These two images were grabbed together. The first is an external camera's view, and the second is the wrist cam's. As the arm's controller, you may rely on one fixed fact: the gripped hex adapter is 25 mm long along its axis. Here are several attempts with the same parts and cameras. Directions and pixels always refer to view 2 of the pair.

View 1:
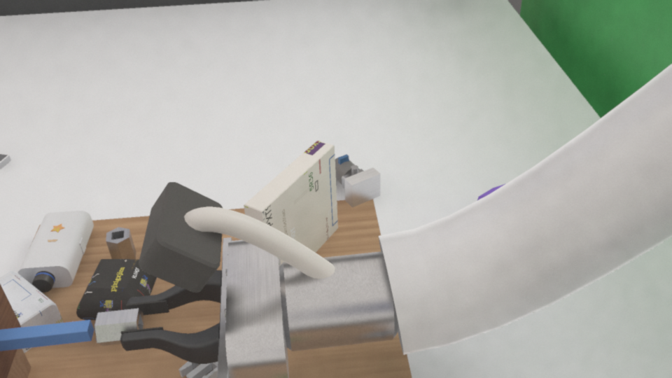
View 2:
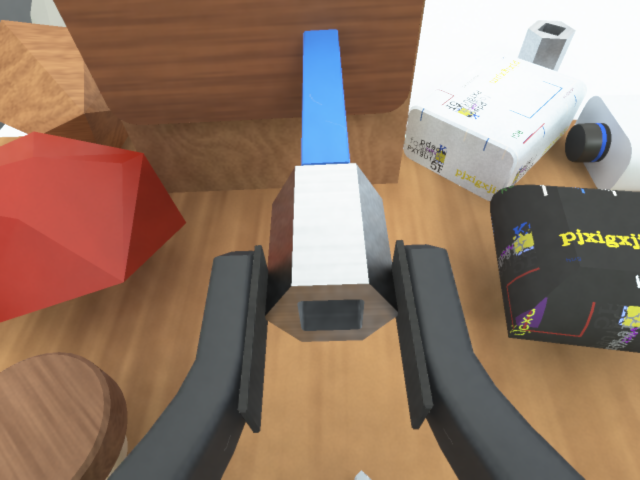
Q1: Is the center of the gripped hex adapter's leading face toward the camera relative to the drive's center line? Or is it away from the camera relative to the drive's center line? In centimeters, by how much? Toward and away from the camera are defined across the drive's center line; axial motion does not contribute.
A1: 0.00 cm
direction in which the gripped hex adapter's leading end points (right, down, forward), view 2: [-0.01, -0.79, 0.61]

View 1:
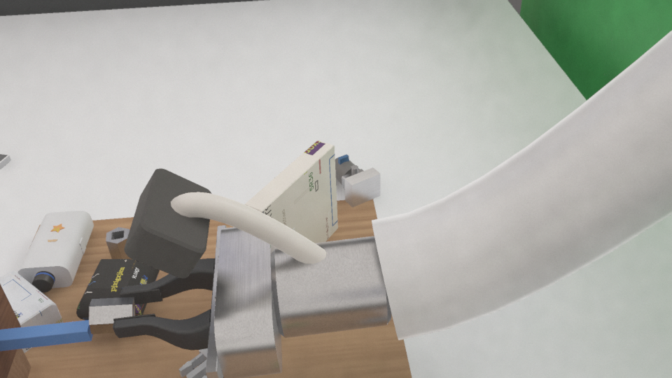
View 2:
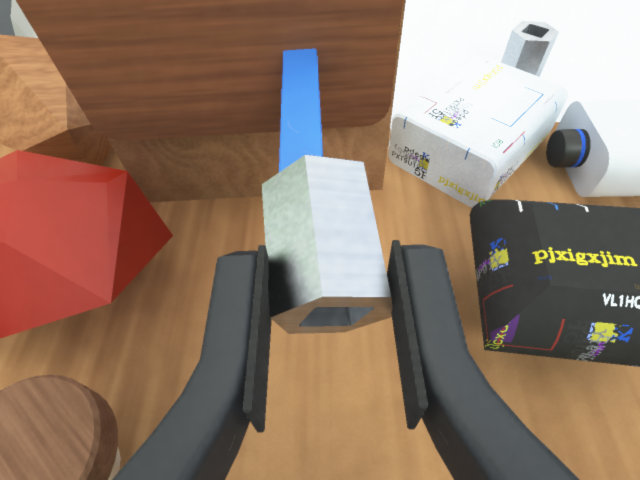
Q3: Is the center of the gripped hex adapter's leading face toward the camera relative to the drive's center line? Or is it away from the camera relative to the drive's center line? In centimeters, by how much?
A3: toward, 0.87 cm
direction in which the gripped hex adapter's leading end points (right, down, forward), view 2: [-0.11, -0.89, 0.45]

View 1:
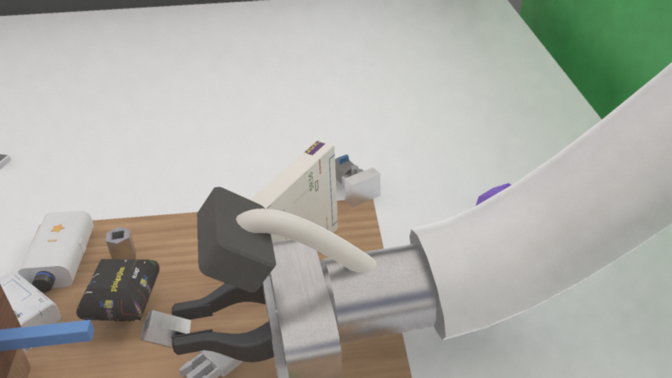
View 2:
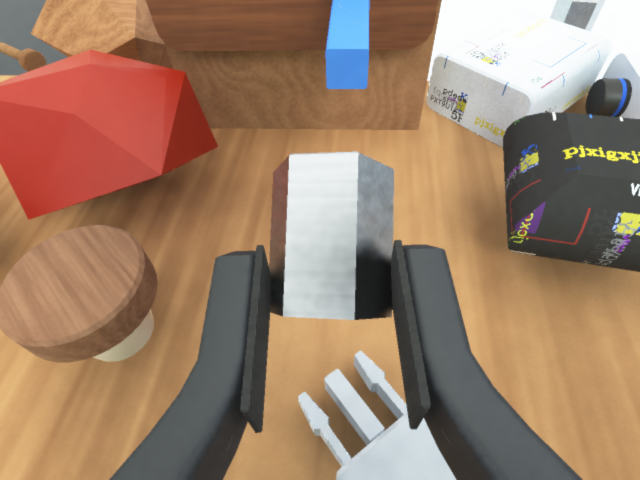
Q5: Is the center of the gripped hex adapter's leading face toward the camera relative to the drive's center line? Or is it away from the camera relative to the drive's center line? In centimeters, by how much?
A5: toward, 0.05 cm
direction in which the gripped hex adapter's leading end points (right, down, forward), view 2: [0.03, -0.99, 0.10]

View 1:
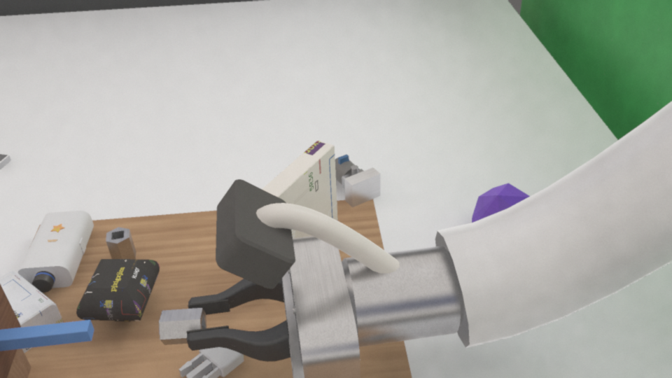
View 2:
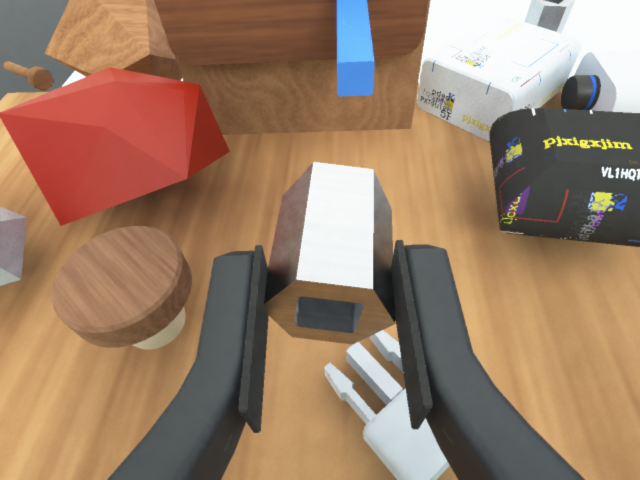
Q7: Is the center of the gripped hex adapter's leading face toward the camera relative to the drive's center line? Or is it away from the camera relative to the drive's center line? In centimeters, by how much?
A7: toward, 0.08 cm
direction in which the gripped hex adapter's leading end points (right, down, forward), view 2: [0.09, -0.78, 0.62]

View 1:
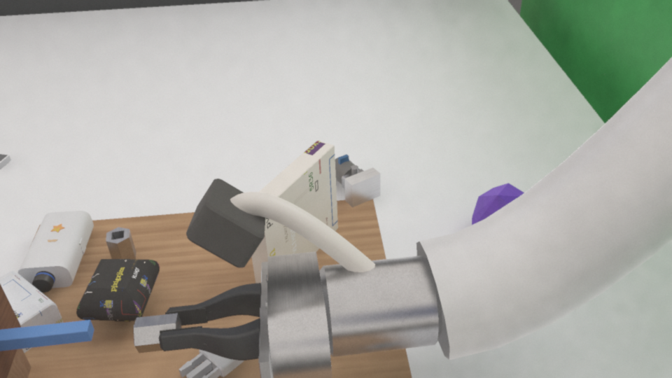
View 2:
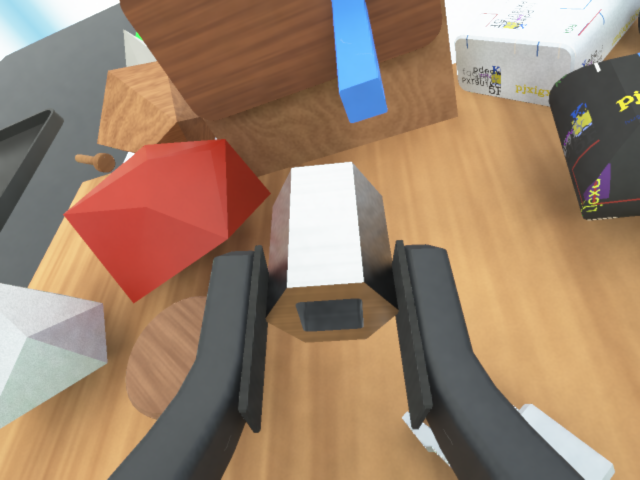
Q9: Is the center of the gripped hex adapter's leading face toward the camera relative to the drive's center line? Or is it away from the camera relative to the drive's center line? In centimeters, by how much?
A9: away, 0.08 cm
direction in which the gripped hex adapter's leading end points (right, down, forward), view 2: [-0.01, -0.79, 0.61]
